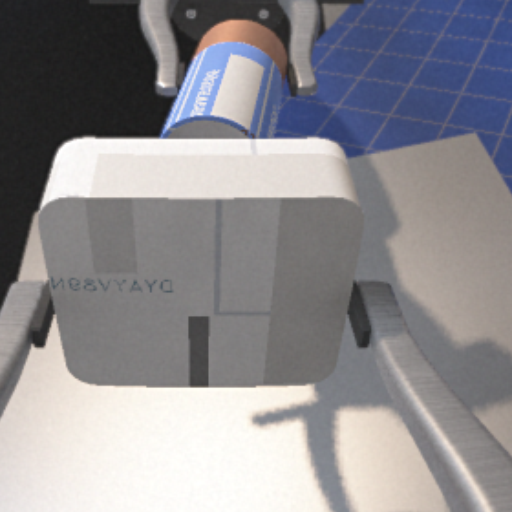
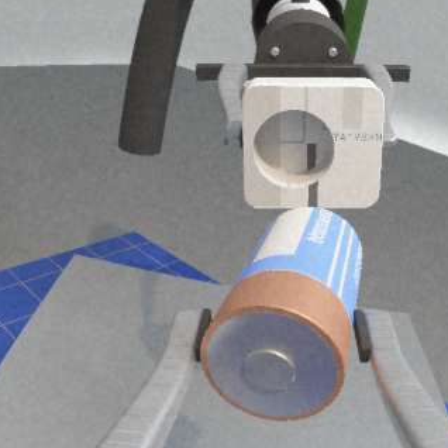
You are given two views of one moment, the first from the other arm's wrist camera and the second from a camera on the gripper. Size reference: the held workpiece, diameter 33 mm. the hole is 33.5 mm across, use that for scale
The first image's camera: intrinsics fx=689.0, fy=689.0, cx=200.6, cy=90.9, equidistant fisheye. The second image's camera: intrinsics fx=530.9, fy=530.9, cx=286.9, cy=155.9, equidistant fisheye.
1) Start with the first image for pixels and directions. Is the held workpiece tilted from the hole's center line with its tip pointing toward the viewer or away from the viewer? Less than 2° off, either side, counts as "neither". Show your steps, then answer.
Tip at x=211, y=162
50 mm back along its center line: x=237, y=75
If it were straight, that would be at x=209, y=81
The difference has a component of 6.3 px toward the viewer
At about 2.51 px/mm, that's 6.3 / 2.51 = 2.5 mm
Its tail end leans asin(2.5 / 50) = 3° that way, so its tip points away from the viewer
Answer: away
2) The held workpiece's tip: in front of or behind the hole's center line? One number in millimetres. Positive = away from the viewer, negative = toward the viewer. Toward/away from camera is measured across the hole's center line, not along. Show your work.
The first image: tip at x=211, y=162, hole at x=238, y=243
The second image: tip at x=311, y=254, hole at x=293, y=149
Let g be the gap along the axis, d the offset away from the first image's camera, and s the offset to the right in the first image
s ≈ -5.7 mm
In the first image it looks 23.9 mm out along the axis: 0.67 g - 0.75 d - 0.02 s = 23.9
In the second image it looks 33.9 mm out along the axis: 0.3 g + 0.95 d - 0.11 s = 33.9
Solving: g = 55.2 mm, d = 17.6 mm
Answer: +17.6
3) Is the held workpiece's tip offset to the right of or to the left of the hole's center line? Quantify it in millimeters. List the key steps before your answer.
Tip at x=211, y=162, hole at x=238, y=243
Gap along the axis ≈ 55.3 mm
Pushed straight in, it lands at x=214, y=300
Its miss has a component of 25.9 px to the left
Scale that way ≈ 4.57 px/mm
Offset = 25.9 / 4.57 = 5.7 mm
Answer: 5.7 mm left
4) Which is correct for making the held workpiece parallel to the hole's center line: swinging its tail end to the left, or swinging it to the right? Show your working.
Tip at x=211, y=162
50 mm back along its center line: x=237, y=75
If it were straight, that would be at x=209, y=81
The difference has a component of 28.3 px to the right
At about 2.84 px/mm, that's 28.3 / 2.84 = 10.0 mm
Its tail end leans asin(10.0 / 50) = 12° that way, so its tip points to the left
Answer: left
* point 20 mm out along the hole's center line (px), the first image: x=234, y=186
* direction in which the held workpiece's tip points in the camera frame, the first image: [-0.20, 0.53, -0.83]
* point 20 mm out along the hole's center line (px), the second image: x=294, y=166
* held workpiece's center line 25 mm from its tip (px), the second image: x=298, y=291
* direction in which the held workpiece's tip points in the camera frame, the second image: [0.19, -0.25, 0.95]
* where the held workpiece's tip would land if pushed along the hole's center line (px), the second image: x=304, y=190
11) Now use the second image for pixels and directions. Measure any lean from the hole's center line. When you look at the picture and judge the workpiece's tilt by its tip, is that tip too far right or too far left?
The tip is too far right.
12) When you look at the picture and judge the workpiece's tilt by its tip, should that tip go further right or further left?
The tip should go further left.
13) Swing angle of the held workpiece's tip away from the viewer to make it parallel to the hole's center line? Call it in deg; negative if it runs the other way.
-5
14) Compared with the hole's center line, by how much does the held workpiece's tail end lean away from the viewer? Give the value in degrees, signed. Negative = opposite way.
-5
